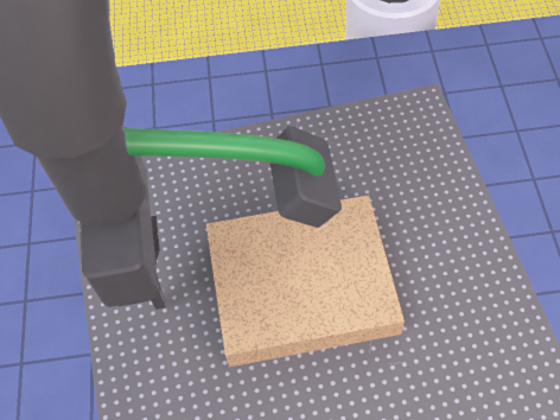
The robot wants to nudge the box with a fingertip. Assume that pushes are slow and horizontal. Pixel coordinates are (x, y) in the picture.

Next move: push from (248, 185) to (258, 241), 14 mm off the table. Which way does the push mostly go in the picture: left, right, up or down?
down

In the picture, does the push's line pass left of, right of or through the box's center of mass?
Left of it

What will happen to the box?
It slides, and turns counterclockwise by about 5° (seen from above).
